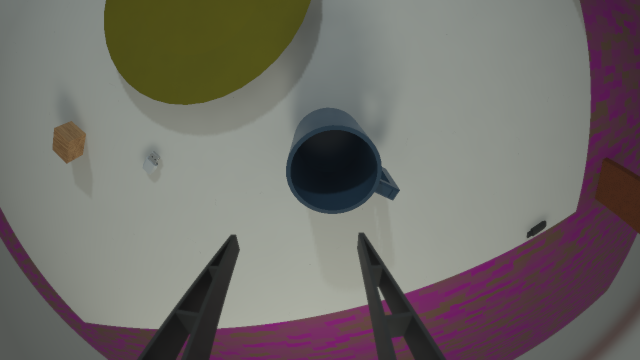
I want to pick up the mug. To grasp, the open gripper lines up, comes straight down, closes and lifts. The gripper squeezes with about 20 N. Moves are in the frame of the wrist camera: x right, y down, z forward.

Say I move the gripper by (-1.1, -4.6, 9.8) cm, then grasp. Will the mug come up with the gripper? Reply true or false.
true

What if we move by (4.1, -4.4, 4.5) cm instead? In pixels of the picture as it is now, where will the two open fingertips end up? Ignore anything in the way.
(319, 160) and (406, 159)

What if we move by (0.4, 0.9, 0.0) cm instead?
(247, 259) and (365, 257)
